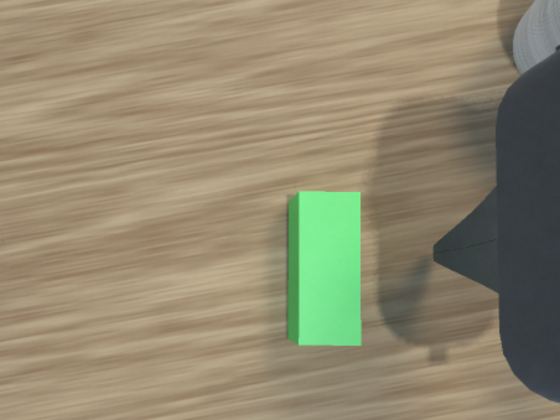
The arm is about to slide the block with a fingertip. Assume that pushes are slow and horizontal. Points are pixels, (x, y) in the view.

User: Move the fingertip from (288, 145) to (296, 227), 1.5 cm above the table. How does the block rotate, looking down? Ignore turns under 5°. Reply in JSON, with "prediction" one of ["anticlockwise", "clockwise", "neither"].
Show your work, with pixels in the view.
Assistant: In the view, it goes mostly down.
The center of mass is at (322, 269).
The push's line passes left of the center of mass.
Pushing down, left of the center of mass, turns it counterclockwise.
Answer: {"prediction": "anticlockwise"}
